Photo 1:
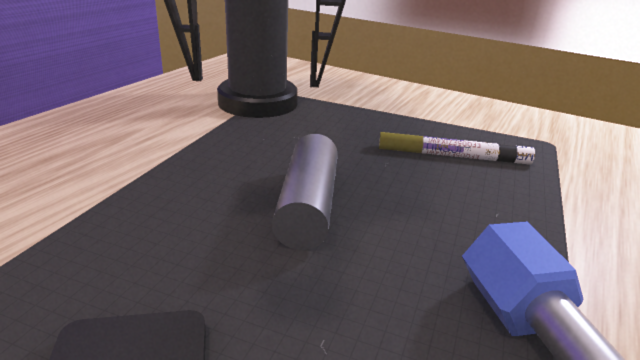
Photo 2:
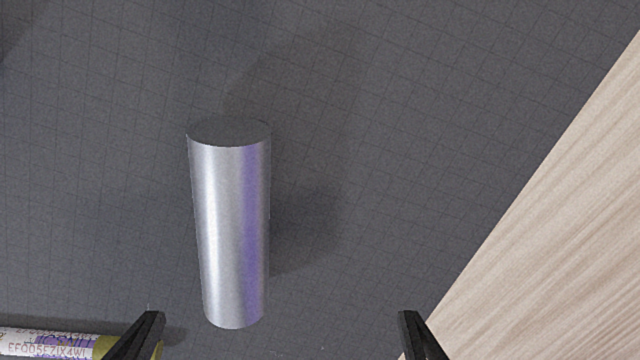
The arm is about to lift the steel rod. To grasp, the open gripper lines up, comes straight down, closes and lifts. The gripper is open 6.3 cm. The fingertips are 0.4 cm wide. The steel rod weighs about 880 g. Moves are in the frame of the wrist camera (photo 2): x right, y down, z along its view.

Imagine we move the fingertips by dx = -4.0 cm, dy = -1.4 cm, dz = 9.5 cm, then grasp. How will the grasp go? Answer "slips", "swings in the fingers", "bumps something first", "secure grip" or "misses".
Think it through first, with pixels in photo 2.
Open fingertips: (161, 224) and (283, 224)
Their height above the table: 1.5 cm
Way in: clear.
The fingers overlap it by 2.1 cm from their tips.
Width at the pads: 3.6 cm
Once gripped, the pads press on it head-on.
Weight: about 880 g
Center of mass: (233, 227), 0.1 cm horizontally from the middle of where it's gripped
The pads can hold that.
Answer: secure grip

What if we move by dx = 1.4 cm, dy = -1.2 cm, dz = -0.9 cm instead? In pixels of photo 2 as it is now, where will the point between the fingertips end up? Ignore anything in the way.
(334, 280)

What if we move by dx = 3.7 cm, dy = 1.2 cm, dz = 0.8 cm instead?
(410, 347)

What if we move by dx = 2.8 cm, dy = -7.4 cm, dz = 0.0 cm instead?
(385, 45)
